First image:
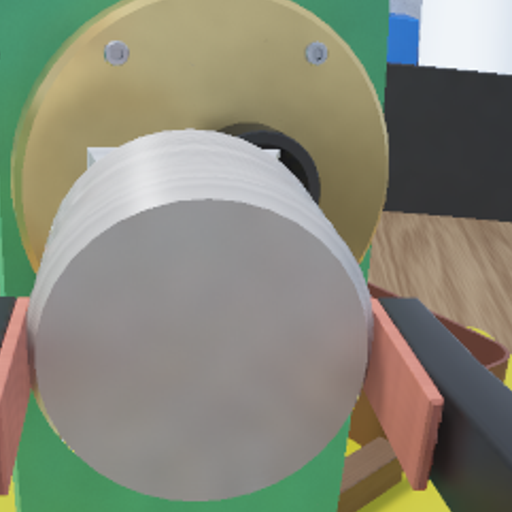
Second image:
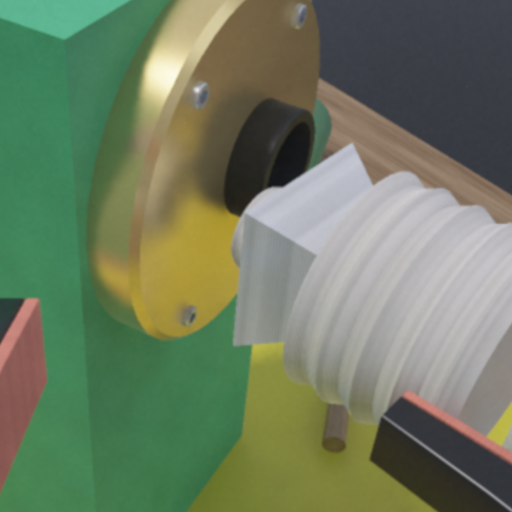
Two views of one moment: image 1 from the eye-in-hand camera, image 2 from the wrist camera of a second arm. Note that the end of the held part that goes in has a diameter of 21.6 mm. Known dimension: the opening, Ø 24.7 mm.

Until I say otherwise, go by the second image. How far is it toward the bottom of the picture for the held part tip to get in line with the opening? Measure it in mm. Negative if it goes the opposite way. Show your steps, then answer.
Tip at (259, 227), opening at (288, 170)
Gap along the axis ≈ 2.2 mm
Pushed straight in, it lands at (251, 224)
Its miss has a component of 63.6 px toward the bottom of the picture
Scale that way ≈ 4.13 px/mm
Offset = 63.6 / 4.13 = 15.4 mm
Answer: -15.4

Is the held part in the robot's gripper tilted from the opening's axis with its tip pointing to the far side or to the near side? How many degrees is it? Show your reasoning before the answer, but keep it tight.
If it were straight, the held part would be seen about 71° from end-on
It's seen about 62° from end-on
Its back end leans 71 - 62 = 9° to the near side, so its tip points to the far side
Answer: 9° to the far side

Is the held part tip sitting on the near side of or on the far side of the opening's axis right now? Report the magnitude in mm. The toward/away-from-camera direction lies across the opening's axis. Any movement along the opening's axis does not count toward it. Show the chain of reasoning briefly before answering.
The second image: tip at (259, 227), opening at (288, 170)
The first image: tip at (179, 225), opening at (259, 197)
Let g be the gap along the axis, d the offset away from the second image's camera, and s the offset downward in the second image
s ≈ 15.4 mm
In the second image it looks -2.0 mm out along the axis: 0.95 g + 0.32 d - 0.01 s = -2.0
In the first image it looks -9.9 mm out along the axis: 0.43 g + 0.9 d + 0.01 s = -9.9
Solving: g = 2.2 mm, d = -12.2 mm
Answer: 12.2 mm to the near side

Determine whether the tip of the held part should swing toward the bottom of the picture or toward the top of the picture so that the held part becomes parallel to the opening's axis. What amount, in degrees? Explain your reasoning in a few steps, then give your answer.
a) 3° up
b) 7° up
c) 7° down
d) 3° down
Tip at (259, 227)
50 mm back along its center line: (439, 328)
If it were straight, that would be at (458, 304)
The difference has a component of 26.9 px toward the bottom of the picture
At about 4.6 px/mm, that's 26.9 / 4.6 = 5.8 mm
Its back end leans asin(5.8 / 50) = 7° that way, so its tip points toward the top of the picture
Answer: c

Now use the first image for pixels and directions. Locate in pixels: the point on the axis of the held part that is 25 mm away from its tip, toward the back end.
(186, 264)

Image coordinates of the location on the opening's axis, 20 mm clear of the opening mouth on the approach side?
(291, 223)

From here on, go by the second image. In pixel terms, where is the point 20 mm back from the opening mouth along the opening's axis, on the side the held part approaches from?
(362, 196)

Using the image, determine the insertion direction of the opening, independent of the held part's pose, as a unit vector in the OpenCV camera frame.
[-0.87, -0.38, 0.31]

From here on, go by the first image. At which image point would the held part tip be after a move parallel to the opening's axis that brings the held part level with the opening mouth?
(177, 222)

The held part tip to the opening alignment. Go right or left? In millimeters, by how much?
19.0 mm right
